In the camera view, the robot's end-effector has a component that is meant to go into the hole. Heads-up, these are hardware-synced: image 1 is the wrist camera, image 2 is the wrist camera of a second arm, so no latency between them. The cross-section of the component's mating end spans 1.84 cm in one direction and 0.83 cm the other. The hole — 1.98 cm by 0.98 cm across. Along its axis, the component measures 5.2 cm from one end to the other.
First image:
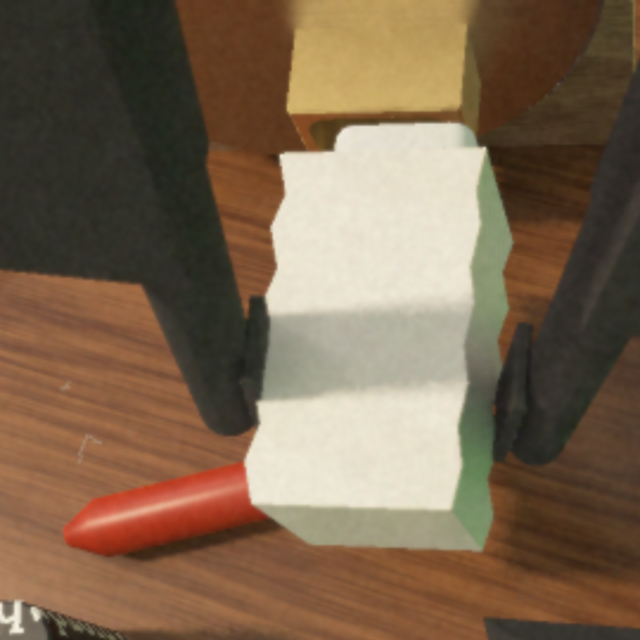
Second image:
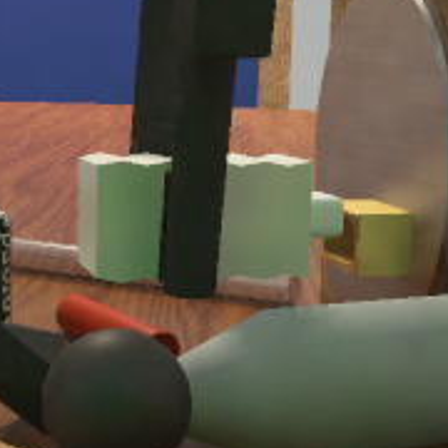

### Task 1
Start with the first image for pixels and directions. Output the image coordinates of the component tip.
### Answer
(408,141)

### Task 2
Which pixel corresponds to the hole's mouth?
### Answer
(383,138)

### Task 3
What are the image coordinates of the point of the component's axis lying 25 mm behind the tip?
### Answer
(392,321)

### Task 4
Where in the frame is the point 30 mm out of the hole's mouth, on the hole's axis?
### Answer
(363,345)

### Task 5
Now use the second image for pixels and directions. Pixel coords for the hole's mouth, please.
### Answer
(338,237)

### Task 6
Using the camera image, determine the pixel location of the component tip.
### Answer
(329,213)

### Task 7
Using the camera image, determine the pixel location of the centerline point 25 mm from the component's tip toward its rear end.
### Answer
(215,214)

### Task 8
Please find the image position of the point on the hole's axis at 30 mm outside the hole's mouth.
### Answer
(204,238)

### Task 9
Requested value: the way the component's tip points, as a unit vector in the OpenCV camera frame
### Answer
[0.94, 0.00, 0.35]

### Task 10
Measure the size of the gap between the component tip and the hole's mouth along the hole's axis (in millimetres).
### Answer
4

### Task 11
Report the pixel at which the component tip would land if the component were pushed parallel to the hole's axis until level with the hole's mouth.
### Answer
(347,213)

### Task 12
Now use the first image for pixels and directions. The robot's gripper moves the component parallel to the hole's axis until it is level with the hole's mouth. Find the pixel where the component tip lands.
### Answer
(411,113)

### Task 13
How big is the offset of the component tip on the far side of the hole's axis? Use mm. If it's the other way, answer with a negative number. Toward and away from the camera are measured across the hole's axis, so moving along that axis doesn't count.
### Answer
-7

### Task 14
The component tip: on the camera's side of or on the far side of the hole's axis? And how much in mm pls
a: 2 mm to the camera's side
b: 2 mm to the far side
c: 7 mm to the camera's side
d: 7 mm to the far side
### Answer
c

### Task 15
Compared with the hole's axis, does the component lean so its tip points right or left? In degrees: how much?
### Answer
0 degrees

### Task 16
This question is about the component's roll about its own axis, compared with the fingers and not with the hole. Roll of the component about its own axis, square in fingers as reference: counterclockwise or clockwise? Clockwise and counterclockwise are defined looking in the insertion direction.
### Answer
counterclockwise

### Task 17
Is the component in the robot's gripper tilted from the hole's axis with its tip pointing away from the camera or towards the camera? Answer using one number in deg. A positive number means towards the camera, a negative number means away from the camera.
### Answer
0

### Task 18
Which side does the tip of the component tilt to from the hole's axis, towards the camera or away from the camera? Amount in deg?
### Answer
0 degrees
